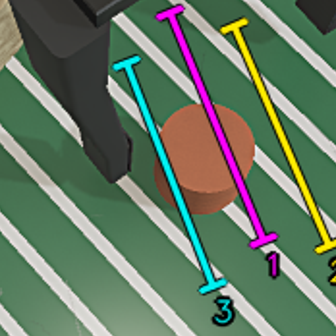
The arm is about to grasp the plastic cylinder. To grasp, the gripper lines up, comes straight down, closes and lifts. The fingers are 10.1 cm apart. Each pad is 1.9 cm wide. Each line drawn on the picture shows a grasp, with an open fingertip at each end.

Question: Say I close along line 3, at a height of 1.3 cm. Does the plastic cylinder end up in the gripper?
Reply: Yes
